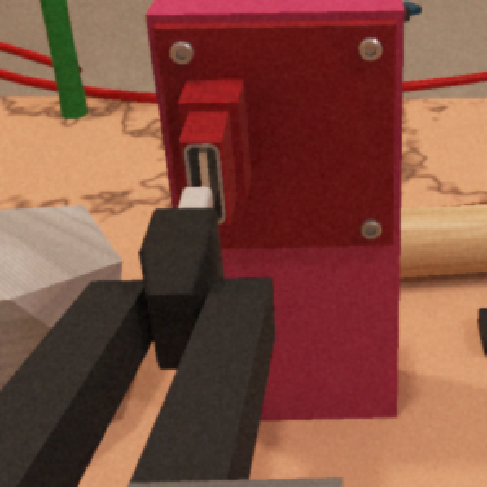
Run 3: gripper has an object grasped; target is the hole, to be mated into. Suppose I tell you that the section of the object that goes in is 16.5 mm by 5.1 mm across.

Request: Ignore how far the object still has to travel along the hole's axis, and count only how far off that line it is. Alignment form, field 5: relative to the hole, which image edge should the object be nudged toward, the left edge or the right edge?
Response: Left edge
